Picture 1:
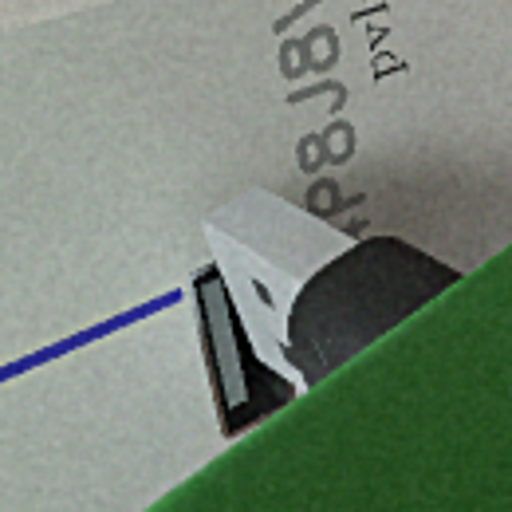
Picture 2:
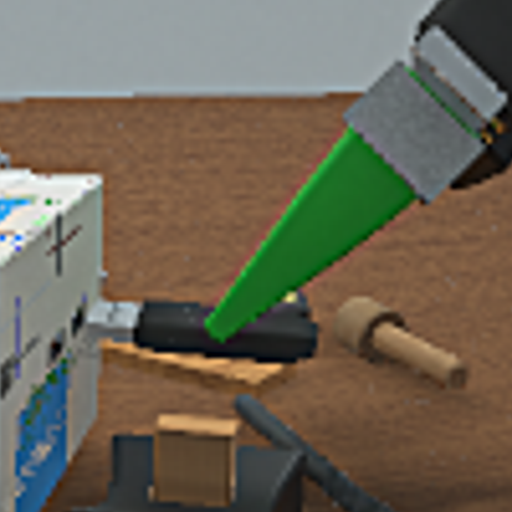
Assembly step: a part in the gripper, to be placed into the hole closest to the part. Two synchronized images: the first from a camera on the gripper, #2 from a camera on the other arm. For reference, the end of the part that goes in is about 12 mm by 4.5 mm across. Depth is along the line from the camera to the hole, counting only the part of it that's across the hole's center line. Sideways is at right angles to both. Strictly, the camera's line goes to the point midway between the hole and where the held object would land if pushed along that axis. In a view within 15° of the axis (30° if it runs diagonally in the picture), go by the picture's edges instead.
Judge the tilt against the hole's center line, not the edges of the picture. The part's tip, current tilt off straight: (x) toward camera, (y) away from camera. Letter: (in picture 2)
y
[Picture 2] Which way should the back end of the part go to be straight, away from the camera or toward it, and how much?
Away from the camera, 3 degrees.
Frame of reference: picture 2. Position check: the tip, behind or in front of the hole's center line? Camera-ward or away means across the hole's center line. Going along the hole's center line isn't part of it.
Behind
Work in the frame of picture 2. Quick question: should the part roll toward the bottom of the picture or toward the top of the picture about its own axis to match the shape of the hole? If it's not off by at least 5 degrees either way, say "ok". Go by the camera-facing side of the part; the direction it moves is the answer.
Up
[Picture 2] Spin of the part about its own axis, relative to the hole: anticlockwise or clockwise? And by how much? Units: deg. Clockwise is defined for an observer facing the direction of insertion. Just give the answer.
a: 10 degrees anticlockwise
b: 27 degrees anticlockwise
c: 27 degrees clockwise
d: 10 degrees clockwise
a
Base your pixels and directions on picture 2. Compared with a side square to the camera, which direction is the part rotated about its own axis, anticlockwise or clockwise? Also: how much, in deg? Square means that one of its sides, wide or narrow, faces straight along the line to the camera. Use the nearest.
Can't tell exactly from this view: somewhere between 6 degrees anticlockwise and 52 degrees anticlockwise. A closer look or another angle would help.
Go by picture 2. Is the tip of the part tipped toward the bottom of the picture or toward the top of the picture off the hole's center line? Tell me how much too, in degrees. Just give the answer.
1 degree up
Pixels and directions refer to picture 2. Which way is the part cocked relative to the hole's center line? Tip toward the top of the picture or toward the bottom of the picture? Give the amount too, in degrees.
1 degree up
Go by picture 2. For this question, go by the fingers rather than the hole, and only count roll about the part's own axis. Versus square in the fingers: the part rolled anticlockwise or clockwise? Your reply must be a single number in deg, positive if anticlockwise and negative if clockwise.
+21
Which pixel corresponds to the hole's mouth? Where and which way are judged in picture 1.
x=243, y=342
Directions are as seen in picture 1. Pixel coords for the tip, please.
x=257, y=272
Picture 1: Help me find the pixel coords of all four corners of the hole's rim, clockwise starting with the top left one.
x=191, y=278, x=259, y=247, x=291, y=401, x=228, y=435
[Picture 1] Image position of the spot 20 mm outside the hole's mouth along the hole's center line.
x=423, y=459
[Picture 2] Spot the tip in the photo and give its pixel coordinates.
x=90, y=319
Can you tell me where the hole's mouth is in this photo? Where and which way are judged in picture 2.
x=78, y=320
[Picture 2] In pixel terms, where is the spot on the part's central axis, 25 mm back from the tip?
x=196, y=329
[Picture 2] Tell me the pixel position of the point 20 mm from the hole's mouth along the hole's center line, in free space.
x=164, y=326
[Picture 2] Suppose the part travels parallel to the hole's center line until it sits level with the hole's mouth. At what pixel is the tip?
x=83, y=318
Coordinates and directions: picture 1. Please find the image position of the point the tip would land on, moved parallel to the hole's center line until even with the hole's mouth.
x=244, y=264
